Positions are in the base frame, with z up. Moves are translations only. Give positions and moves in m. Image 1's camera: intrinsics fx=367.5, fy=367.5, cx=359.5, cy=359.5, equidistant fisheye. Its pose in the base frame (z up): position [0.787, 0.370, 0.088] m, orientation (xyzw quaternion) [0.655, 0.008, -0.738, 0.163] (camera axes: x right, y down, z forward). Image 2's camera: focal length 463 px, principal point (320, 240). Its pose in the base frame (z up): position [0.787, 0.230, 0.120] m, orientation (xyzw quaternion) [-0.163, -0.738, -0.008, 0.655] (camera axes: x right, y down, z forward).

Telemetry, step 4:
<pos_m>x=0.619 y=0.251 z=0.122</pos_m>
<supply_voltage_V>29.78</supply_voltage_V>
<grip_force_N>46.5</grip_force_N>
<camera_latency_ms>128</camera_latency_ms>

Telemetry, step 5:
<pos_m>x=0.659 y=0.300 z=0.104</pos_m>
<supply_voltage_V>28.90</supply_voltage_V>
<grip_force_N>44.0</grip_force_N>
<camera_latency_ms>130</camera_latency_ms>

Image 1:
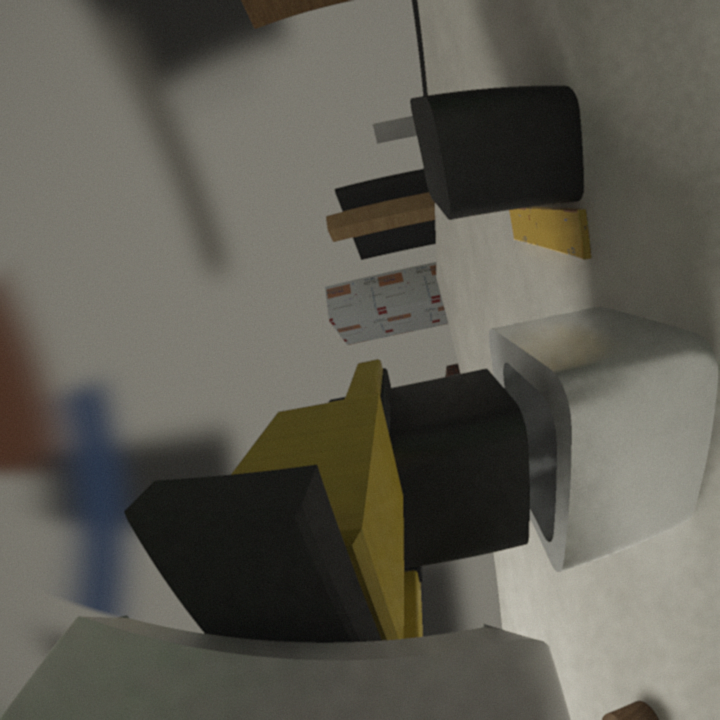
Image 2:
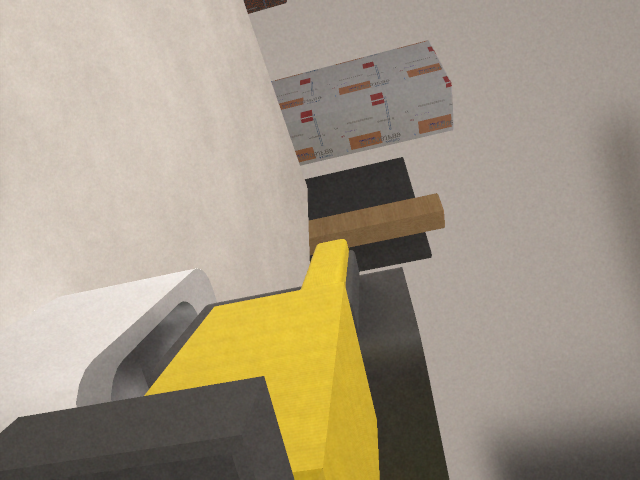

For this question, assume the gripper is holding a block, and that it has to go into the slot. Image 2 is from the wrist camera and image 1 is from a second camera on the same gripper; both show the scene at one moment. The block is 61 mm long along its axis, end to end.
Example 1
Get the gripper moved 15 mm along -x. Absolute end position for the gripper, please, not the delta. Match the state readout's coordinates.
x=0.644 y=0.300 z=0.104
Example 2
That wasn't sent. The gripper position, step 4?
x=0.619 y=0.251 z=0.122
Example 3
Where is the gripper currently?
x=0.659 y=0.300 z=0.104
